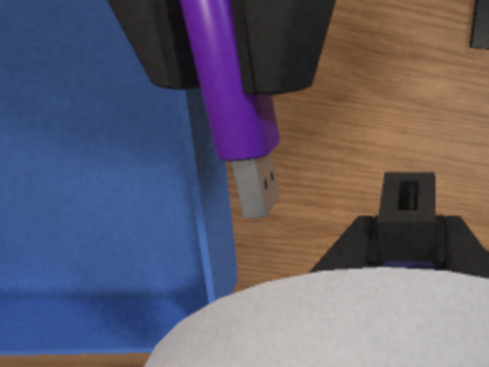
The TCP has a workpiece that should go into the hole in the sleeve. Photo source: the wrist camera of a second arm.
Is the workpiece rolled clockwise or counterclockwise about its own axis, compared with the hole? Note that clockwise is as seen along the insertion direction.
Counterclockwise

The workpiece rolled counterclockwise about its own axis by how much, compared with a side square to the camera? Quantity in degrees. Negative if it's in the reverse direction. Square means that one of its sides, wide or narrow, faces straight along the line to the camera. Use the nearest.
-17

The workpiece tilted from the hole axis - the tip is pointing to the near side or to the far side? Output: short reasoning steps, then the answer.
If it were straight, the workpiece would be seen about 55° from end-on
It's seen about 72° from end-on
Its tail end leans 72 - 55 = 17° to the far side, so its tip points to the near side
=> Near side

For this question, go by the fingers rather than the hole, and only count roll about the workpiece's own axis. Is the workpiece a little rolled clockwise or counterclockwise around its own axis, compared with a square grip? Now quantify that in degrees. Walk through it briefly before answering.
Across its tip, its midline runs from (252, 208) to (274, 206)
Square in the fingers, that would run from (253, 207) to (272, 208)
So it's rolled about 23° counterclockwise
=> Counterclockwise, 23°

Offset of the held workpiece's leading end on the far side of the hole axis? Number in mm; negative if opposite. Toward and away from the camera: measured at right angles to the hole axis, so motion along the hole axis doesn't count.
-11.1

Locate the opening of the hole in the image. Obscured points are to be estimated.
(408, 194)

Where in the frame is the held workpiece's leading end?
(263, 207)

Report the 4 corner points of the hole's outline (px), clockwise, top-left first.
(399, 180), (418, 180), (417, 209), (396, 209)

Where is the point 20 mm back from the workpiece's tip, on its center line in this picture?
(242, 109)

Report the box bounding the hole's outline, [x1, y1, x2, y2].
[396, 180, 418, 209]

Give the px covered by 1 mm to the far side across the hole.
2.4

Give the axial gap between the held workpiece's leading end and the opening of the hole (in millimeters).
10.1 mm

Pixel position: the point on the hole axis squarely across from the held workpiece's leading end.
(407, 160)

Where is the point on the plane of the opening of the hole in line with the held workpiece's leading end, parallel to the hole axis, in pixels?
(273, 243)

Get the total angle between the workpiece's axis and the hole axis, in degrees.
17°
